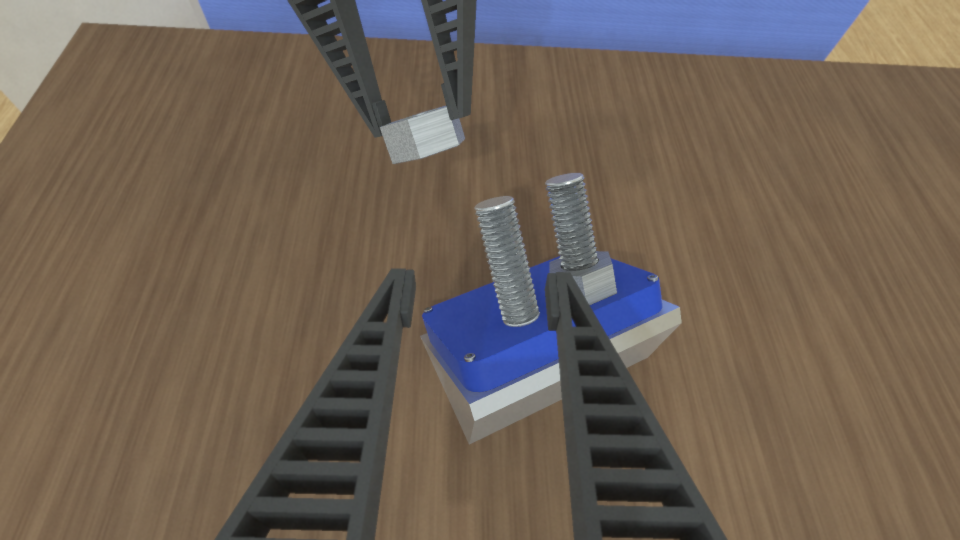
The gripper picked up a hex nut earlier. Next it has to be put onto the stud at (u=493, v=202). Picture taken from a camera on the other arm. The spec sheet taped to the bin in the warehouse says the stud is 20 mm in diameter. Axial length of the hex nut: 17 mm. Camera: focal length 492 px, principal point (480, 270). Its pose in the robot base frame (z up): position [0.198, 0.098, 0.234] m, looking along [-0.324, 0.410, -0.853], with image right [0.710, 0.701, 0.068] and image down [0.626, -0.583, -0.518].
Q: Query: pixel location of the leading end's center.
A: (429, 151)

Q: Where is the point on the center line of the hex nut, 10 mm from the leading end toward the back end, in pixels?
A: (423, 130)

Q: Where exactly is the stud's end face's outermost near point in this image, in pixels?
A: (495, 206)

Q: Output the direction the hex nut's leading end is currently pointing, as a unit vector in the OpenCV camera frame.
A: [0.28, 0.89, 0.35]

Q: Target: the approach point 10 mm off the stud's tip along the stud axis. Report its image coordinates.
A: (488, 181)

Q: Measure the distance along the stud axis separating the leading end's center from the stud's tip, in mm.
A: 30

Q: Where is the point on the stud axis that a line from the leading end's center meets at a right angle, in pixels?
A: (478, 139)

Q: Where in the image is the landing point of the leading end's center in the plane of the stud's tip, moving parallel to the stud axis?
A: (446, 211)

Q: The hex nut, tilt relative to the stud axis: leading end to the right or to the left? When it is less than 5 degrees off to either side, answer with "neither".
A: neither

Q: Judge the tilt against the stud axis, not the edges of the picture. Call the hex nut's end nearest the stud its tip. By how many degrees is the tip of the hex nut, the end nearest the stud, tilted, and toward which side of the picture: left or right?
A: 2° to the right

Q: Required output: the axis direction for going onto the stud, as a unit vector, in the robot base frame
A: [0.63, -0.22, -0.75]

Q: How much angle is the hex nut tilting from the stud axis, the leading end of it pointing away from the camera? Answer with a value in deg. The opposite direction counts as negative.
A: 0

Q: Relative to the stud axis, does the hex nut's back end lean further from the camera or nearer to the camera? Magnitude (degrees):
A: 0 degrees

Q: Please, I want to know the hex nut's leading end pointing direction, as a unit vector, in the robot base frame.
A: [0.65, -0.18, -0.74]

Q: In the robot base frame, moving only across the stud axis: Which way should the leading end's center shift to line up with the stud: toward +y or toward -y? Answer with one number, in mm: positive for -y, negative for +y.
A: -16

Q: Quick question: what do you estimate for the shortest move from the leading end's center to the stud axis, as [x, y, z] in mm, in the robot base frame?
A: [15.1, 16.3, 7.9]

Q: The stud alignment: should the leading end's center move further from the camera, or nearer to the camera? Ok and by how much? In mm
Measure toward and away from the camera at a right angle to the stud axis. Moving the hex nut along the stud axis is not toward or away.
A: 5 mm nearer
